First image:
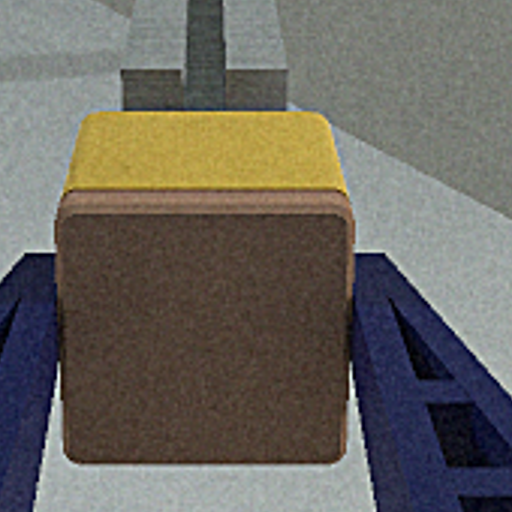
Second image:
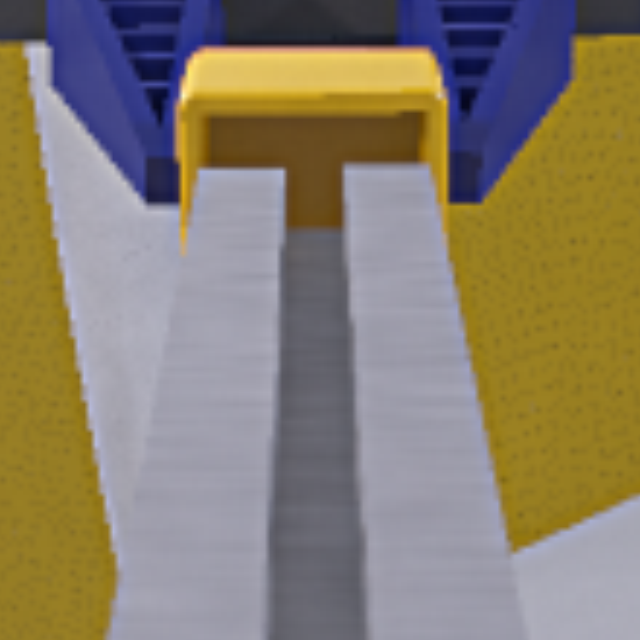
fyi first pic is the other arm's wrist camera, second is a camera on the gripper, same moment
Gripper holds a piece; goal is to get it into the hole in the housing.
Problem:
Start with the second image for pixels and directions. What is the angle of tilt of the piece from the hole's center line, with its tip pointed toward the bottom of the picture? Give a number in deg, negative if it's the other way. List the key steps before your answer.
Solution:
Tip at [315, 279]
50 mm back along its center line: [316, 462]
If it were straight, that would be at [318, 462]
The difference has a component of 0.4 px toward the top of the picture
At about 13.66 px/mm, that's 0.4 / 13.66 = 0.0 mm
Its tail end leans asin(0.0 / 50) = 0° that way
So: 0
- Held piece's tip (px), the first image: [204, 148]
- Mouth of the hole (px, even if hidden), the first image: [204, 226]
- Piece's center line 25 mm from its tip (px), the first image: [205, 85]
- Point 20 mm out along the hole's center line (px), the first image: [204, 159]
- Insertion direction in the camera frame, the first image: [0.00, 0.31, -0.95]
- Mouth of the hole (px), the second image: [314, 223]
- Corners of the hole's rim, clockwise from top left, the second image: [200, 114], [426, 111], [425, 329], [205, 332]
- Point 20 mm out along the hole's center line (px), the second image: [315, 275]
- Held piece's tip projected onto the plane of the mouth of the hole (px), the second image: [314, 219]
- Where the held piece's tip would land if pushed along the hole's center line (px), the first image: [204, 222]
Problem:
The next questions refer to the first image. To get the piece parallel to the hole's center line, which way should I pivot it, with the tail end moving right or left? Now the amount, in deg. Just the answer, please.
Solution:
0 degrees
